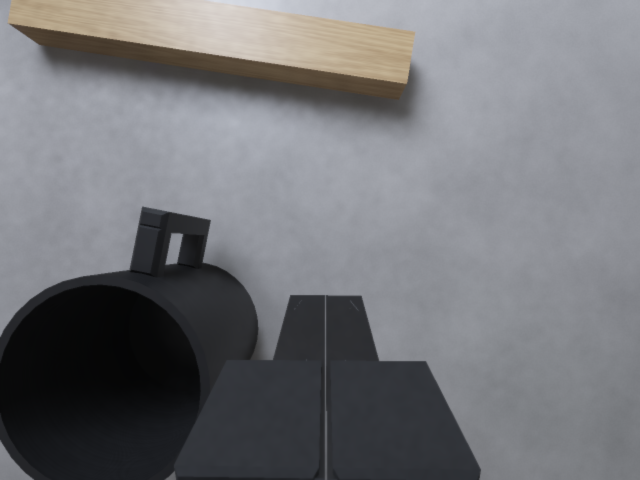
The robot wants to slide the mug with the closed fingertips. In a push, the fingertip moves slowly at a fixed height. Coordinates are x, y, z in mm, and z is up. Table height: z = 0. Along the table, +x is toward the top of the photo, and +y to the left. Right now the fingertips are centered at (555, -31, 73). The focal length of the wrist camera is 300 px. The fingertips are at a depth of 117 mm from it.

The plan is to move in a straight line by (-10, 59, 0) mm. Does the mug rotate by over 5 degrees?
No
